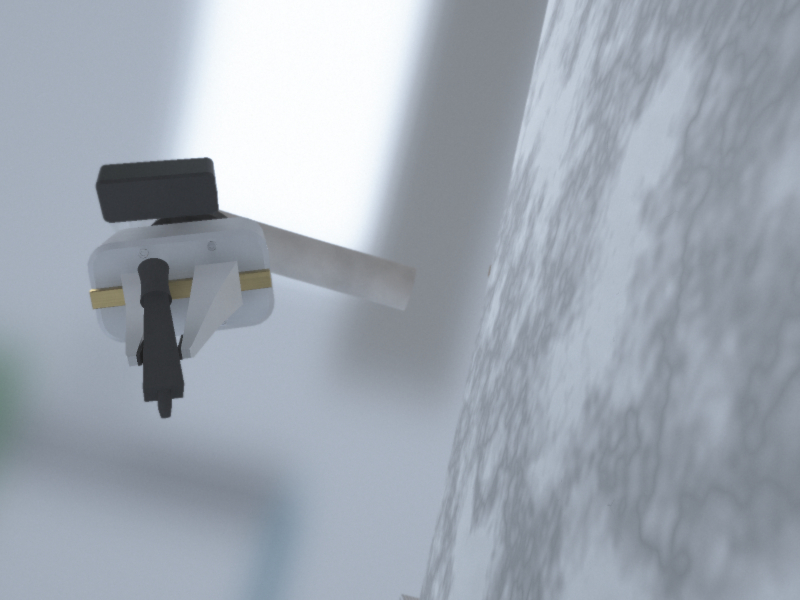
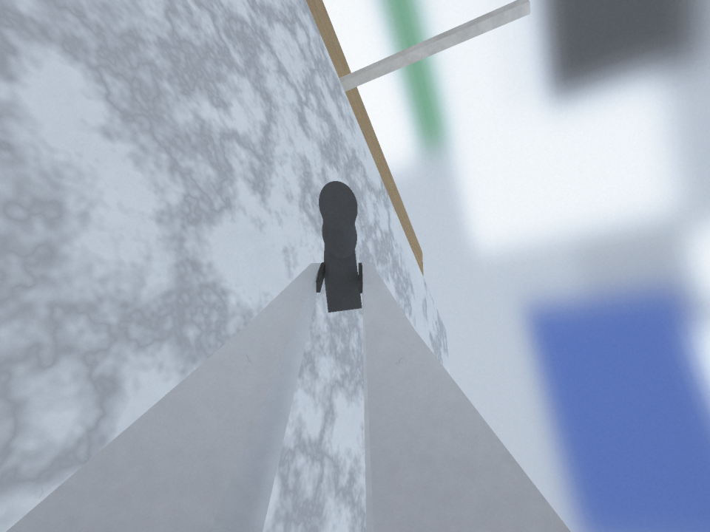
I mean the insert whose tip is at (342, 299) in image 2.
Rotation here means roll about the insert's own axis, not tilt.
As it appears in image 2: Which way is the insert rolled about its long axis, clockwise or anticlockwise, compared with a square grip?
Anticlockwise
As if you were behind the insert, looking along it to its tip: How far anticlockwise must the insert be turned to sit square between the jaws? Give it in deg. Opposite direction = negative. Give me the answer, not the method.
-9
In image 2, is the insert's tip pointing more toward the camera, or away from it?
Away
